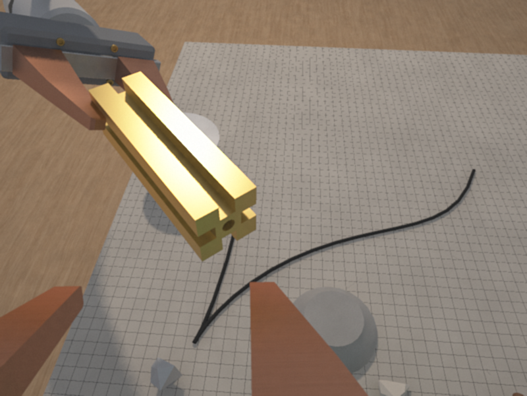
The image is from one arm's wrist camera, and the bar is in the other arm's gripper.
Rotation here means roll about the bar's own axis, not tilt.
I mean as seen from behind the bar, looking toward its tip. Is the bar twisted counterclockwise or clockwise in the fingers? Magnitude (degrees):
23.8° clockwise
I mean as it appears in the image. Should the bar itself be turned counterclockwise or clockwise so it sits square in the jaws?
clockwise
